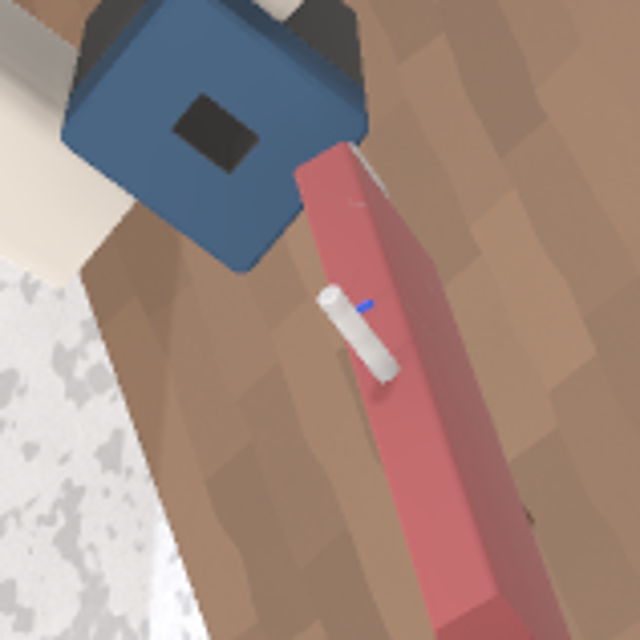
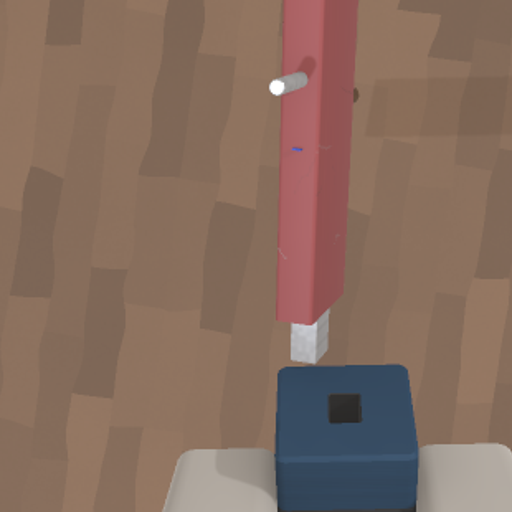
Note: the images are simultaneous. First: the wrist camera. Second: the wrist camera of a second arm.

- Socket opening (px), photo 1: x=215, y=134
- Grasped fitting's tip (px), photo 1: x=350, y=174
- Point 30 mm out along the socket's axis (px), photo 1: x=204, y=327
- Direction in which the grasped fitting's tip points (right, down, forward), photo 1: [-0.25, -0.63, 0.73]
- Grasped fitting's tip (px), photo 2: x=309, y=355
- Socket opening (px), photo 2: x=344, y=407
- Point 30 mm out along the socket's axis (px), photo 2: x=343, y=102
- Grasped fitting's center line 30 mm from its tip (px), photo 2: x=320, y=42
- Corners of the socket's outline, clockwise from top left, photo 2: x=328, y=394, x=359, y=393, x=361, y=422, x=329, y=422
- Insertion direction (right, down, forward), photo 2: [0.02, 0.81, 0.58]
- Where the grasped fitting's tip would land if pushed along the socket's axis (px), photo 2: x=309, y=360
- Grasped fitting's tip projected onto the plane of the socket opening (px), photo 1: x=350, y=171
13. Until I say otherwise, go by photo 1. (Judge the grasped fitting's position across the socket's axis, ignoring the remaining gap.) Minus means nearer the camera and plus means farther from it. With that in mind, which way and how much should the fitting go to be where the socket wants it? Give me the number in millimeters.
-2.3 mm
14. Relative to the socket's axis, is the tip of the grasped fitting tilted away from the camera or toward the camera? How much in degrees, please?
Toward, 11°
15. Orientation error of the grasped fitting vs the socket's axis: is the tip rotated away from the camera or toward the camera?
Toward
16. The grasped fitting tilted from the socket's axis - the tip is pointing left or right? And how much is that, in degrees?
Left, 8°
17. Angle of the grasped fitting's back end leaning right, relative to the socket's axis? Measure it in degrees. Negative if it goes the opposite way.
8
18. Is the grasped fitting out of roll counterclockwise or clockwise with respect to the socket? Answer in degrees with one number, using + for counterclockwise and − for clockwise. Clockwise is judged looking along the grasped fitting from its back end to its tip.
-18
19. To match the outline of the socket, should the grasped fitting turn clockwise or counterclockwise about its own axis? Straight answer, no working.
Counterclockwise
